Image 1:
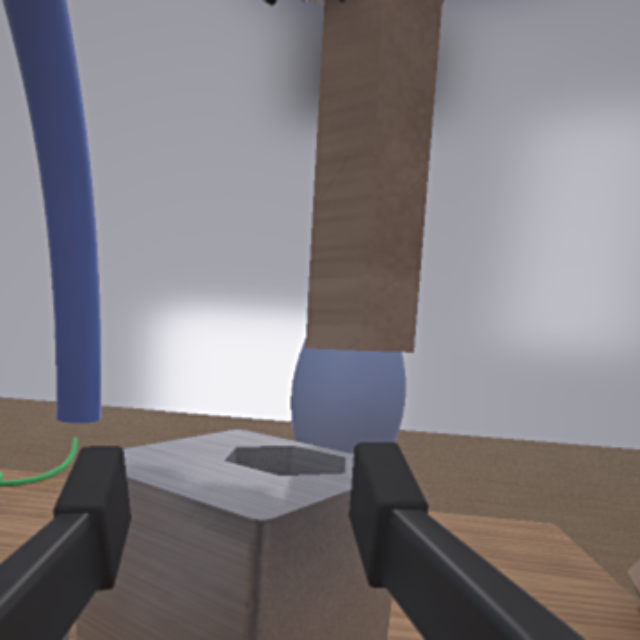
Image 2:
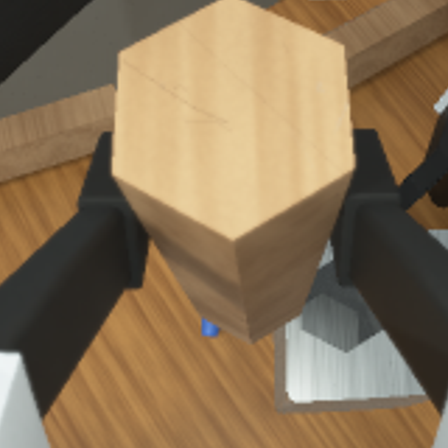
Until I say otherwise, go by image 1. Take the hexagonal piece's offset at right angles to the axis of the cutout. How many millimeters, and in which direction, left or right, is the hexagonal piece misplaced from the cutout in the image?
17.8 mm, right
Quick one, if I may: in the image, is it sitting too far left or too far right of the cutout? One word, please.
right
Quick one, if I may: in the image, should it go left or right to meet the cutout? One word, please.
left
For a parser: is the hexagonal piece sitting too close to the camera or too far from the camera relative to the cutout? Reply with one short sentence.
It is too far from the camera.
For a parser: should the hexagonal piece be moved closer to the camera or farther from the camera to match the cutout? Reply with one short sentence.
It should be moved closer to the camera.
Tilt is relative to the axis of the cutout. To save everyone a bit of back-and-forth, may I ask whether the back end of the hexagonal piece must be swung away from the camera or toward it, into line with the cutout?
Toward
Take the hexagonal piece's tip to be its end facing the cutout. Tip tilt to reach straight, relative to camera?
3° away from the camera.
